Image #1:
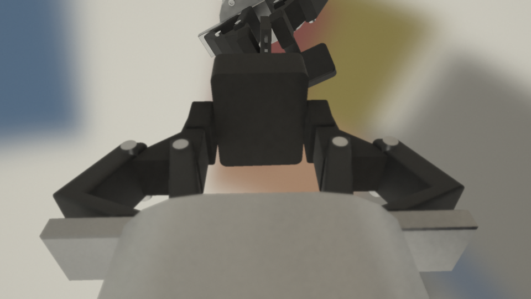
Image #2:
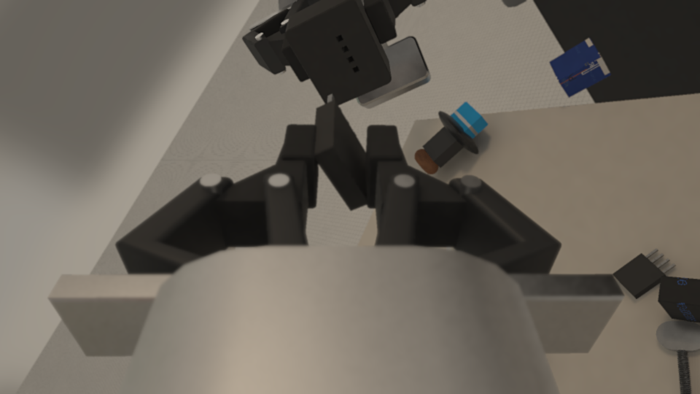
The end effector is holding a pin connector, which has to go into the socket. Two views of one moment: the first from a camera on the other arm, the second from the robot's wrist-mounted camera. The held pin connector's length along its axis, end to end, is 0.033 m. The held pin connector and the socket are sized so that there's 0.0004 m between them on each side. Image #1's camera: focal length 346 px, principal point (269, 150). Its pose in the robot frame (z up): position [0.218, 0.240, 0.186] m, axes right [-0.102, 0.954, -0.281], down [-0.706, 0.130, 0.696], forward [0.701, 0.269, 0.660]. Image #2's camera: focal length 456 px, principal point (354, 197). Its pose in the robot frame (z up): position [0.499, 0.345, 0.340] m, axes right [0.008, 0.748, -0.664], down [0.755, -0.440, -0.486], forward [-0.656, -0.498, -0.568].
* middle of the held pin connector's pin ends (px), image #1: (266, 55)
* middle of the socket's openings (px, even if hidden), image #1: (269, 101)
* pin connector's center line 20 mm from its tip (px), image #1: (265, 41)
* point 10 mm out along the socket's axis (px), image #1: (268, 88)
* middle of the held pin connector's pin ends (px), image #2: (342, 116)
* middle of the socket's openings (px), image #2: (348, 54)
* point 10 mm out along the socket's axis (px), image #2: (348, 65)
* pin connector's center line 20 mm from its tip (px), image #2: (342, 151)
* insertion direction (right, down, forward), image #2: [-0.01, -0.67, 0.74]
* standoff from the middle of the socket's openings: 57.5 mm
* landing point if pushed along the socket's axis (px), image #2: (343, 40)
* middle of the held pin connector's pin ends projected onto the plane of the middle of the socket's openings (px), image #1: (271, 114)

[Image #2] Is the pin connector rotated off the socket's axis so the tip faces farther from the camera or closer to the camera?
farther

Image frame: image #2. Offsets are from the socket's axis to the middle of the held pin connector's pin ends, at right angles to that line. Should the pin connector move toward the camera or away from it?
away

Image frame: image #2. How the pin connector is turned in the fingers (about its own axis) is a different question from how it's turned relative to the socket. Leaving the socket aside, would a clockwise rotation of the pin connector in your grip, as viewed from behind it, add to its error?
No

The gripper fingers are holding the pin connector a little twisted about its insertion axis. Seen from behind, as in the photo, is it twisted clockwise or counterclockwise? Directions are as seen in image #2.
Counterclockwise
